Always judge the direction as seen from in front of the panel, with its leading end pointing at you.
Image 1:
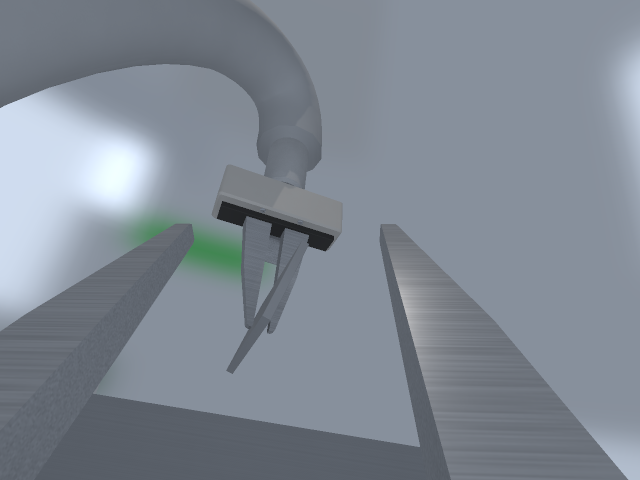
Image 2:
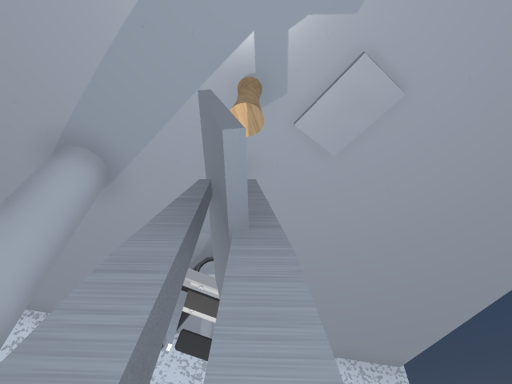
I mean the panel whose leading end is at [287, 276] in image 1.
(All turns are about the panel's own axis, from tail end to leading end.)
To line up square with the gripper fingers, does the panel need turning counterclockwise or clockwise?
Counterclockwise
